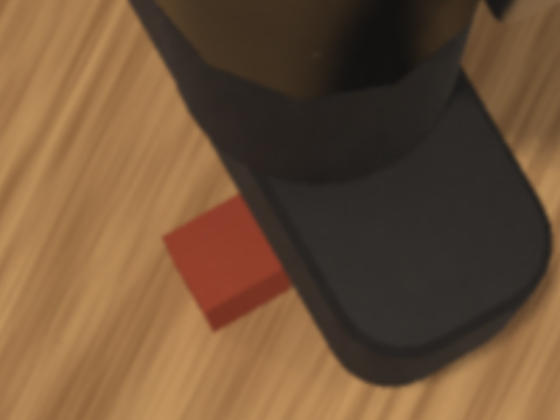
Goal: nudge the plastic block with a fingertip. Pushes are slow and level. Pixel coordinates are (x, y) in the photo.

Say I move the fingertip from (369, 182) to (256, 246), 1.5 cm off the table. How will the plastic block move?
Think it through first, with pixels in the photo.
In the photo, it goes mostly left.
The center of mass is at (228, 264).
The push's line passes through the center of mass.
Pushing left, through the center of mass, slides it with almost no turn.
Answer: It slides along with almost no turn.
